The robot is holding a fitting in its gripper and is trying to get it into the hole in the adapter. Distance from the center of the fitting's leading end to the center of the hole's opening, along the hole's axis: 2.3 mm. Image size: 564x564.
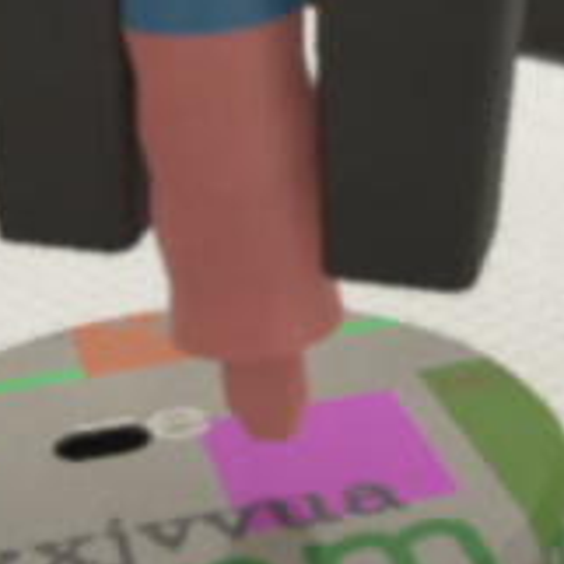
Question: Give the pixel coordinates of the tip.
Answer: (272, 435)
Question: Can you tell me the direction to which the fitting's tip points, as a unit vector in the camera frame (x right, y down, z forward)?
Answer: [0.12, 0.97, 0.19]
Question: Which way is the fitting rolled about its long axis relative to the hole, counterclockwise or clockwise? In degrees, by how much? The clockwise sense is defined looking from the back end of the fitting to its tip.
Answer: clockwise, 31 deg
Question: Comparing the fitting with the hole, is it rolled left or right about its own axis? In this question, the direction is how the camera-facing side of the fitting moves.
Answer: left
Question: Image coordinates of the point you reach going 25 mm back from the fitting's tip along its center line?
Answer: (219, 47)
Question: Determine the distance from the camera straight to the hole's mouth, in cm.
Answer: 12.2 cm
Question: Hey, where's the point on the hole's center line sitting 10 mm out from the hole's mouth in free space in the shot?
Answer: (89, 297)
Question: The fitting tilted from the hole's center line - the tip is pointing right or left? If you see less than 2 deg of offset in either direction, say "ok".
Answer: right
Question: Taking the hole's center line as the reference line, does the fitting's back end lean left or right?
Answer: left
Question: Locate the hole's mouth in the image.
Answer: (102, 442)
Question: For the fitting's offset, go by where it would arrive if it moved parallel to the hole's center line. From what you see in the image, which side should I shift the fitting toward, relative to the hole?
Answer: The left
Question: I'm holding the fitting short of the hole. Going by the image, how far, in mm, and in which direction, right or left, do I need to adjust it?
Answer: 10.7 mm, left
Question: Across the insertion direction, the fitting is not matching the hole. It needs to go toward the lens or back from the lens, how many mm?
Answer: Back from the lens, 5.9 mm.
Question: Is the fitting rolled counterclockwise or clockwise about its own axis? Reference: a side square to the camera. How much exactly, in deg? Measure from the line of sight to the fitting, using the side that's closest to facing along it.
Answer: clockwise, 21 deg
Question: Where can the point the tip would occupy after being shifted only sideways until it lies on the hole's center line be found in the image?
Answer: (99, 410)
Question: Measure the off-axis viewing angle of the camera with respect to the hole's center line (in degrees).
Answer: 63 deg
